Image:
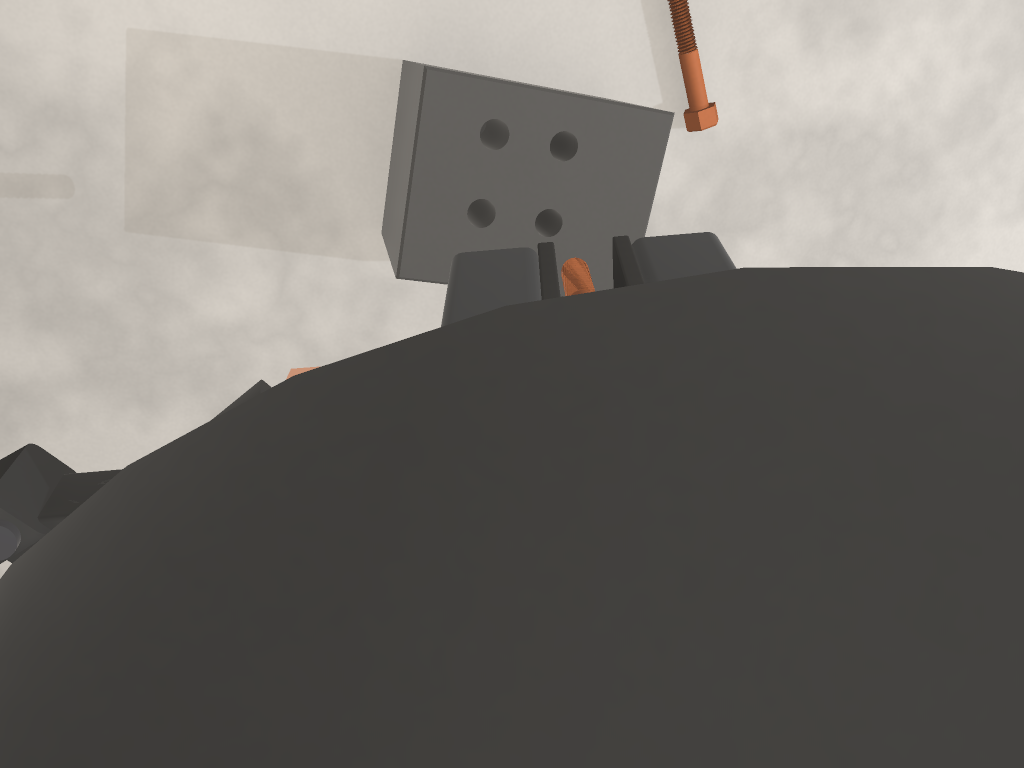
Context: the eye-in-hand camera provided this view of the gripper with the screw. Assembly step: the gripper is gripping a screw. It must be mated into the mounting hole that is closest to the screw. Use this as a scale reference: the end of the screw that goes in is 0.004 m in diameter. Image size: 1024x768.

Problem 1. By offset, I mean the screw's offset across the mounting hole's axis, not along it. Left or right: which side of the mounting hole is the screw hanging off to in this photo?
left

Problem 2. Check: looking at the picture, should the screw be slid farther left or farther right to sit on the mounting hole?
Farther right

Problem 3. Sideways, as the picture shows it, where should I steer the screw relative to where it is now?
Further right

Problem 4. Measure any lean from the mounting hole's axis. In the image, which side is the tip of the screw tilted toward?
Right

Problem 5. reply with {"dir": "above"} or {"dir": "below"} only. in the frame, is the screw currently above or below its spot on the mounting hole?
{"dir": "below"}

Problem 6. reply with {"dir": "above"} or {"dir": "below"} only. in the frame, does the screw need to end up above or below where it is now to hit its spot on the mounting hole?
{"dir": "above"}

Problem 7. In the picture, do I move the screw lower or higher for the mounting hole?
Move it higher in the picture.
